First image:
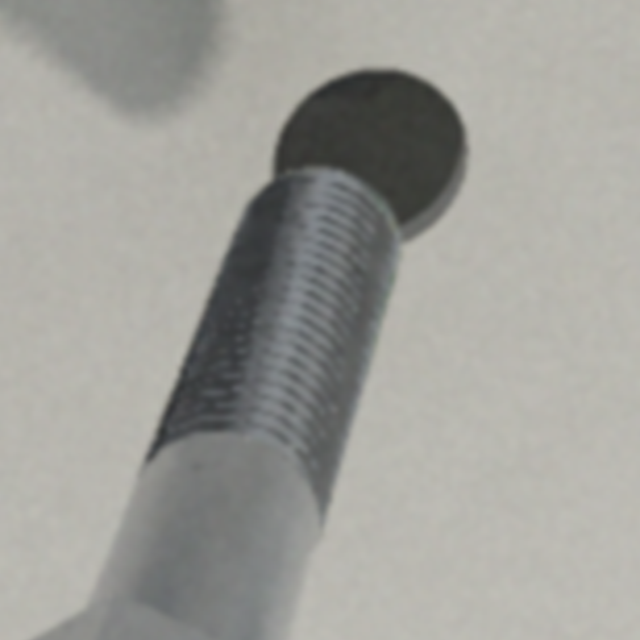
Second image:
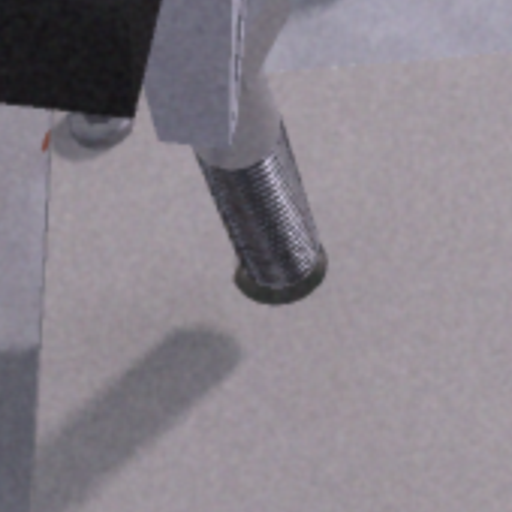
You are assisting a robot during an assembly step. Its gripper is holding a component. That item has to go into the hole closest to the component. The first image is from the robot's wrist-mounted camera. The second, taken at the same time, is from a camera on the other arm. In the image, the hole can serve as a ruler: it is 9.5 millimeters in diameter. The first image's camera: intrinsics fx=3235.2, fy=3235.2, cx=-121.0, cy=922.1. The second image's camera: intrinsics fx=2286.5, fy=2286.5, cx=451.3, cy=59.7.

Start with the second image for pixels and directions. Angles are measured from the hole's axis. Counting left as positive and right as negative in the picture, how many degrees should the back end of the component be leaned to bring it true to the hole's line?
-4°
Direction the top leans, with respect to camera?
Toward the camera.
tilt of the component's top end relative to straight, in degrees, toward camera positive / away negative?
+14°
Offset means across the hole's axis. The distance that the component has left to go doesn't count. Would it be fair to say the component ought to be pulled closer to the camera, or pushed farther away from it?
pushed
